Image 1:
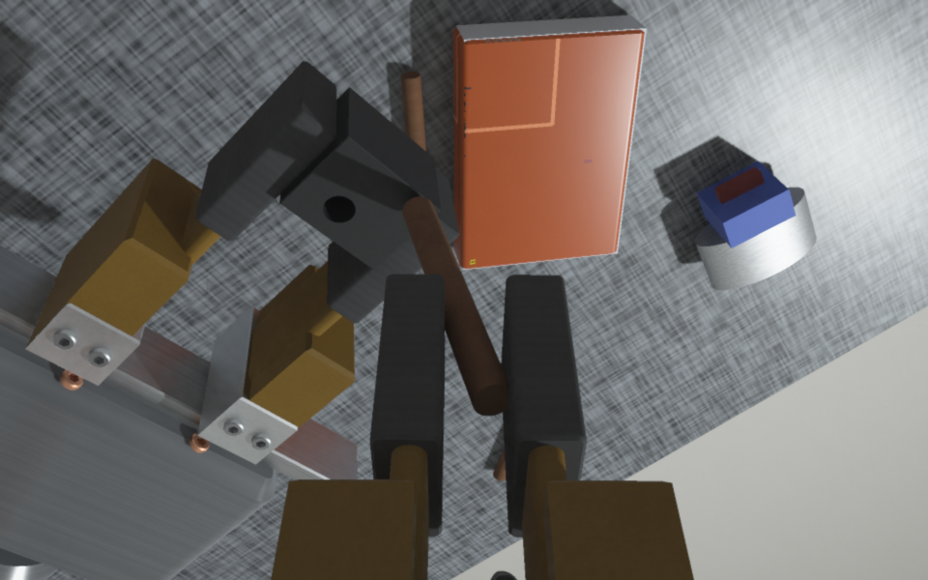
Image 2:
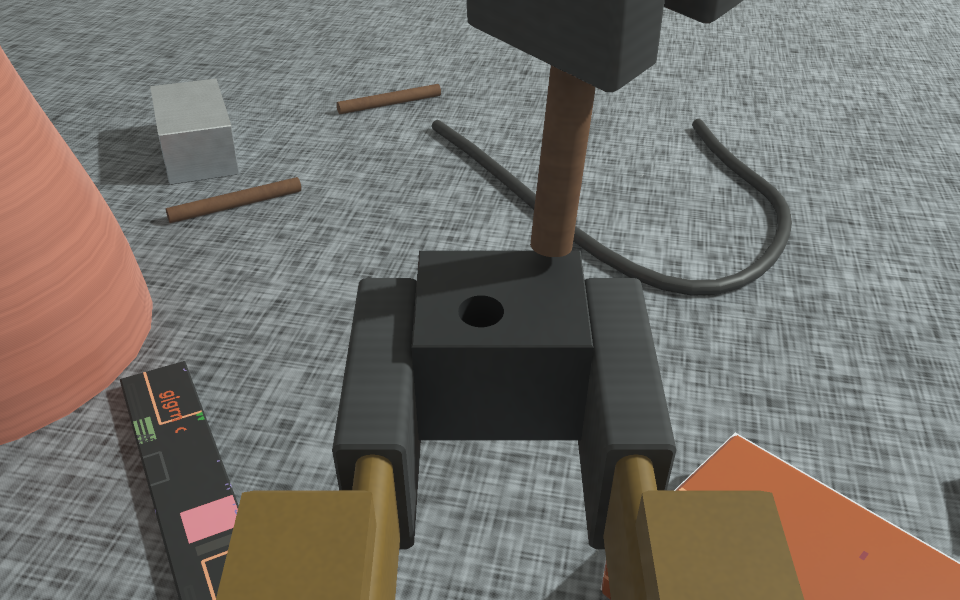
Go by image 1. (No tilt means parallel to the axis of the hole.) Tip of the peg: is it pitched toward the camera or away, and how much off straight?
Away, 3°
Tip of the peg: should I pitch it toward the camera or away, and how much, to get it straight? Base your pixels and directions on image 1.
Toward, 3°
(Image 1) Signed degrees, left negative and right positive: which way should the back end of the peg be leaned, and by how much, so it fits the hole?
-8°
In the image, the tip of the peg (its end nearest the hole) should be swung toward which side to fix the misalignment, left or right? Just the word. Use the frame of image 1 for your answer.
right
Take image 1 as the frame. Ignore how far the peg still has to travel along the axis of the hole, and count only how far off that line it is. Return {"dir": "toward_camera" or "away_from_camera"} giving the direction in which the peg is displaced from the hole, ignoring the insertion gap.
{"dir": "toward_camera"}
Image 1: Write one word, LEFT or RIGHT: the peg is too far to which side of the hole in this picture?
RIGHT
